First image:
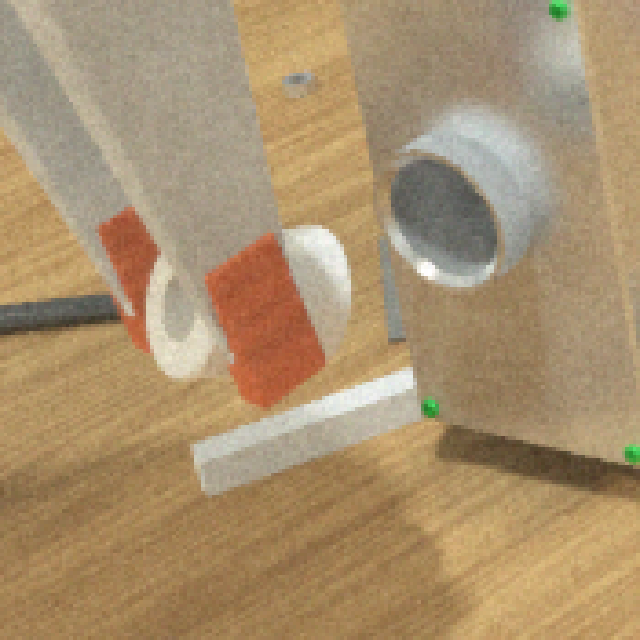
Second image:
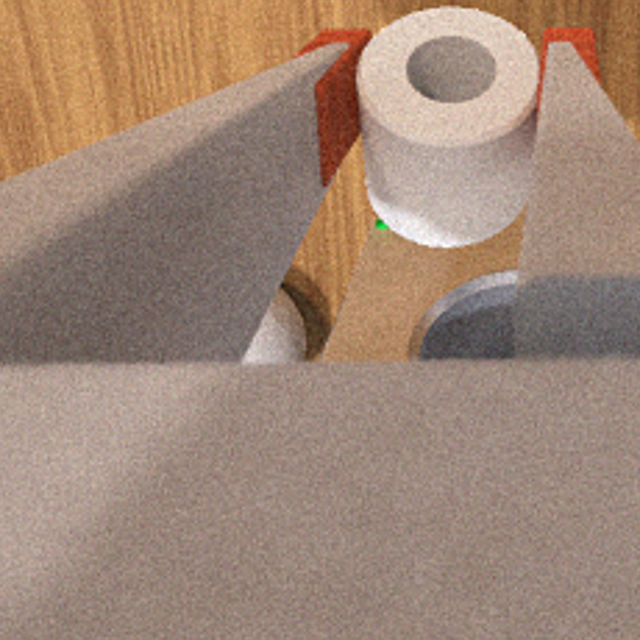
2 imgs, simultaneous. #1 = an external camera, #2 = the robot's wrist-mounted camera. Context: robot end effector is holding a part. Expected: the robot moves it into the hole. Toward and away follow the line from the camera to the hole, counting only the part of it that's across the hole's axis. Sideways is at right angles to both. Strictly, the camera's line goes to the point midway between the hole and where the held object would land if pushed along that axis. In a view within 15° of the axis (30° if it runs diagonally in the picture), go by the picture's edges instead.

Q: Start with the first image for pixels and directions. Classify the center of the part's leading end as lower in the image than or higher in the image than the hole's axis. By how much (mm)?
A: 2.7 mm higher
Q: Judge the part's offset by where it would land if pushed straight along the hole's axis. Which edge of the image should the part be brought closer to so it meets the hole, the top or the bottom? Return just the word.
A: bottom
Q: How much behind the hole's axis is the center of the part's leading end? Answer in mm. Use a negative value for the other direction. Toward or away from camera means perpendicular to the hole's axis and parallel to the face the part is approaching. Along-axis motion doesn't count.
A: 0.7
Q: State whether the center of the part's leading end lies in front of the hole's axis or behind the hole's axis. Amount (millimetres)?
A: 0.7 mm behind
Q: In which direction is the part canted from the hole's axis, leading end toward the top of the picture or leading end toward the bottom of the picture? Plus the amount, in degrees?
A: 30° down
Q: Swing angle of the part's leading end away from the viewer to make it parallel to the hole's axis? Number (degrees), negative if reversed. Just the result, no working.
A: 1
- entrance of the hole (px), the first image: (437, 222)
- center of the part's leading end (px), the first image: (313, 297)
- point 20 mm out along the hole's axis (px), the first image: (380, 263)
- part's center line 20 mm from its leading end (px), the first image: (230, 303)
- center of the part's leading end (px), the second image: (449, 175)
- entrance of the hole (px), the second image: (490, 326)
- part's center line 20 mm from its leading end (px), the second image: (451, 111)
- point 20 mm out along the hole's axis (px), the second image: (465, 250)
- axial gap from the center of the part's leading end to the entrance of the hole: 38.9 mm
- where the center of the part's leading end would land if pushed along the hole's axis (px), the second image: (499, 329)
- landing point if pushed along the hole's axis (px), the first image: (429, 214)
